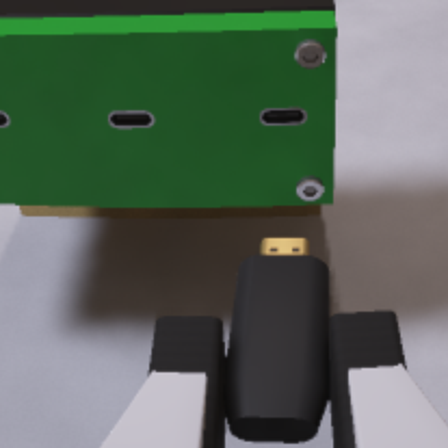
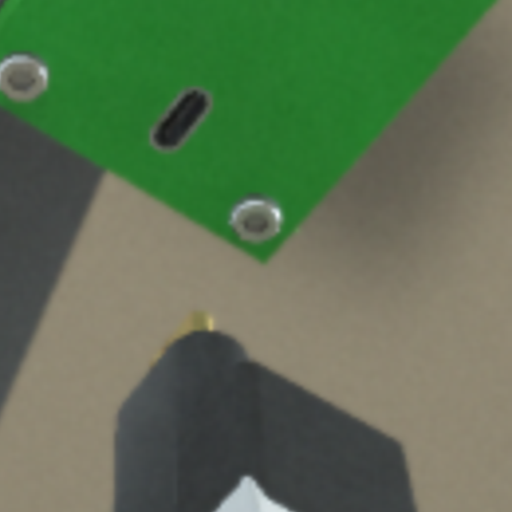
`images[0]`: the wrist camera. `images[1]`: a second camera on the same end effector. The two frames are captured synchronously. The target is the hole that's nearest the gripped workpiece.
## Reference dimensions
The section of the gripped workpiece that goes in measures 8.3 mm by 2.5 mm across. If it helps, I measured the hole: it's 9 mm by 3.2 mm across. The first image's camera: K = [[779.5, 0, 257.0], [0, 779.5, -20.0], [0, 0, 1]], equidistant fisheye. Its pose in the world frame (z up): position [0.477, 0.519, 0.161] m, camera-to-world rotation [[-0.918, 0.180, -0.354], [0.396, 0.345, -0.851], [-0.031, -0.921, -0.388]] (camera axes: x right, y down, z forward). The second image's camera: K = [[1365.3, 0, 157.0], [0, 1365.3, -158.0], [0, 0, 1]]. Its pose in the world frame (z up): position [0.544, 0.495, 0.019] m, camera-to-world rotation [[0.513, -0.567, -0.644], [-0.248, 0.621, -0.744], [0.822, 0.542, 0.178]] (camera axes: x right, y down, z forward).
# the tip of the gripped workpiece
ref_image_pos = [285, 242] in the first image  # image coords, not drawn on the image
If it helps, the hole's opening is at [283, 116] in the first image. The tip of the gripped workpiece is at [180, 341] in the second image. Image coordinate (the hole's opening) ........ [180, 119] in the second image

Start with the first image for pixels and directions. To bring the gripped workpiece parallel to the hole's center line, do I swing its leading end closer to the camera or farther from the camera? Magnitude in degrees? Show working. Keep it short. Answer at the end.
If it were straight, the gripped workpiece would be seen about 42° from end-on
It's seen about 43° from end-on
Its tail end leans 43 - 42 = 1° farther from the camera, so its leading end points closer to the camera
Answer: Farther, 1°
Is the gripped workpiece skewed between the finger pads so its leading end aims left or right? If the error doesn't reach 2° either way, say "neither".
Right
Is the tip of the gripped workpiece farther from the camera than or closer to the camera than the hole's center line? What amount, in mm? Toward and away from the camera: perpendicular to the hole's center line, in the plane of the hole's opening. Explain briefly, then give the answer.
The first image: leading end at [285, 242], hole at [283, 116]
The second image: leading end at [180, 341], hole at [180, 119]
Let g be the gap along the axis, d the offset away from the first image's camera, and s the offset to the right in the first image
s ≈ -0.7 mm
In the first image it looks 21.8 mm out along the axis: 0.54 g + 0.84 d = 21.8
In the second image it looks 20.5 mm out along the axis: 0.53 g - 0.46 d + 0.72 s = 20.5
Solving: g = 39.9 mm, d = 0.3 mm
Answer: Farther, 0.3 mm
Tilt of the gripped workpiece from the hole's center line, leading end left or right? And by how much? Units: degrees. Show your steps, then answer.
Leading end at [285, 242]
30 mm back along its center line: [276, 380]
If it were straight, that would be at [291, 379]
The difference has a component of 14.9 px left
At about 7.07 px/mm, that's 14.9 / 7.07 = 2.1 mm
Its tail end leans asin(2.1 / 30) = 4° that way, so its leading end points right
Answer: Right, 4°
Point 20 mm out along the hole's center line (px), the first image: [286, 172]
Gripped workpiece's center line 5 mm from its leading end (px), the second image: [182, 376]
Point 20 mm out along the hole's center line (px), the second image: [179, 218]
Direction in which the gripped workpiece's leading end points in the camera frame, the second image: [-0.01, -0.29, 0.96]
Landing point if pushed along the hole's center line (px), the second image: [183, 115]
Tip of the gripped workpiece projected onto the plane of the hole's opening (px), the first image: [280, 116]
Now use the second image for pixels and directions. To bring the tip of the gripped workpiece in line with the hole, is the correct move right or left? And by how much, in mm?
Left, 0.4 mm
